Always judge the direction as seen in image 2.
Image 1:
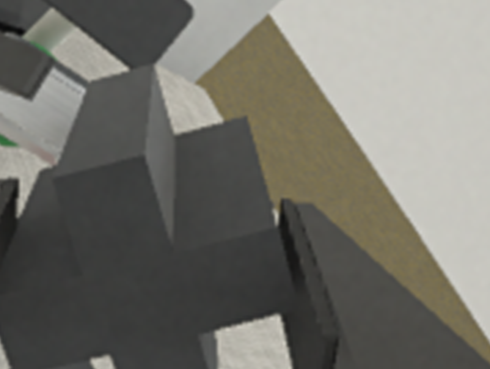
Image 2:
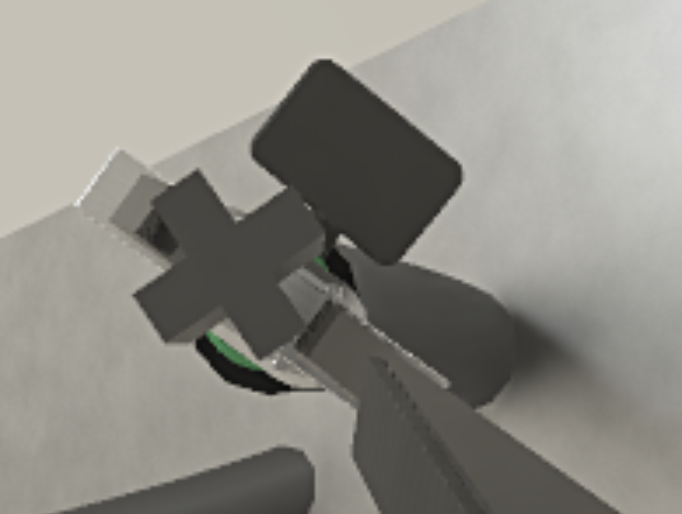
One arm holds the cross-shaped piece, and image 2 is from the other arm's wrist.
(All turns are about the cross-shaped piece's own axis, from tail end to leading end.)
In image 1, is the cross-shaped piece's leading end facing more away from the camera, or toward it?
Away
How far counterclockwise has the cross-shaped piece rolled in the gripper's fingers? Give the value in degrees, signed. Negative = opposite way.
-20
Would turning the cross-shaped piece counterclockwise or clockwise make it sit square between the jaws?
Counterclockwise
